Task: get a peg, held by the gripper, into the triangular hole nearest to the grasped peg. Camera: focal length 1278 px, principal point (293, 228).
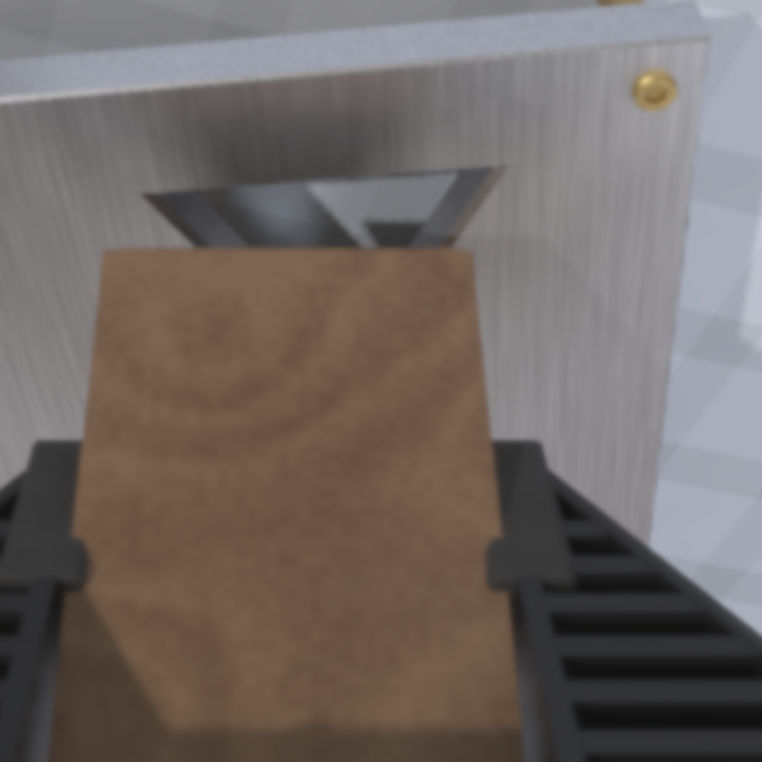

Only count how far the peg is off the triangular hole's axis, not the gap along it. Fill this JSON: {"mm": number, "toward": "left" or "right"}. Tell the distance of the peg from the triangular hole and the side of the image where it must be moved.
{"mm": 5.0, "toward": "right"}
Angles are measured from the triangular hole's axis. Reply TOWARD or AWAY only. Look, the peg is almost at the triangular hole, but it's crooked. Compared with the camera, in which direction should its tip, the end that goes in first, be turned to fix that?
AWAY
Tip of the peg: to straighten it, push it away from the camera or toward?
Away
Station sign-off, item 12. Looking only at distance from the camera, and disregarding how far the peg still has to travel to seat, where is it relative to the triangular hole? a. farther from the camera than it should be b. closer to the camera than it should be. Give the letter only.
b
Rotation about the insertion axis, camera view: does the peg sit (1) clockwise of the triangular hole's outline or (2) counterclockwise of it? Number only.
1
